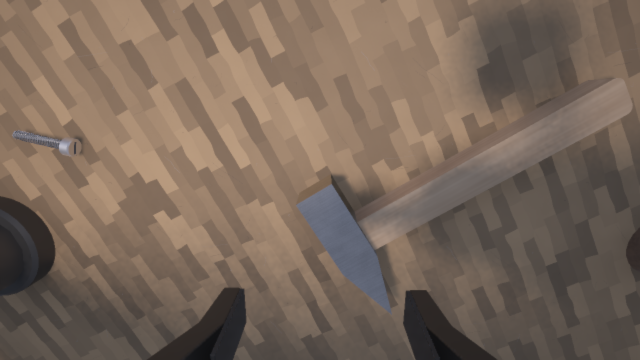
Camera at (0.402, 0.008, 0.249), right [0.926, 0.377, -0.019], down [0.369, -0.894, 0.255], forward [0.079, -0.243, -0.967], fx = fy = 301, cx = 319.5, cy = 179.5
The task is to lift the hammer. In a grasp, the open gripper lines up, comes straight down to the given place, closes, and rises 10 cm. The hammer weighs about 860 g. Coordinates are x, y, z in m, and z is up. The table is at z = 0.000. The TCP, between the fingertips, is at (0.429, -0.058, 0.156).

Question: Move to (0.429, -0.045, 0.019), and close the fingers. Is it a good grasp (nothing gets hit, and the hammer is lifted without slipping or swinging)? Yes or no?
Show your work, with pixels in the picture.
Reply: Open fingertips: (295, 178) and (367, 179)
Their height above the table: 0.019 m
Way in: clear.
The fingers overlap it by 0.013 m from their tips.
They meet a corner or a slope.
That's too steep for friction to hold.
Answer: No

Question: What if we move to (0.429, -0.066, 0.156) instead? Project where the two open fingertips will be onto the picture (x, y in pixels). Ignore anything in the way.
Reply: (239, 321) and (394, 324)

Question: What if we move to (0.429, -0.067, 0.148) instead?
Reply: (243, 311) and (388, 313)

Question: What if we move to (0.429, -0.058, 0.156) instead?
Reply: (245, 304) and (404, 306)

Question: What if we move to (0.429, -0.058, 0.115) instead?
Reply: (266, 250) and (383, 252)

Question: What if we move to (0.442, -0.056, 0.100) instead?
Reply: (294, 242) and (400, 243)

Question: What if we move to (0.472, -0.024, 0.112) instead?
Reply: (374, 218) and (493, 219)

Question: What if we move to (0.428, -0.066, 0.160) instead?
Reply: (231, 330) and (393, 332)

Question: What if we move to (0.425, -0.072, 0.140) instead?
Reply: (236, 302) and (371, 304)
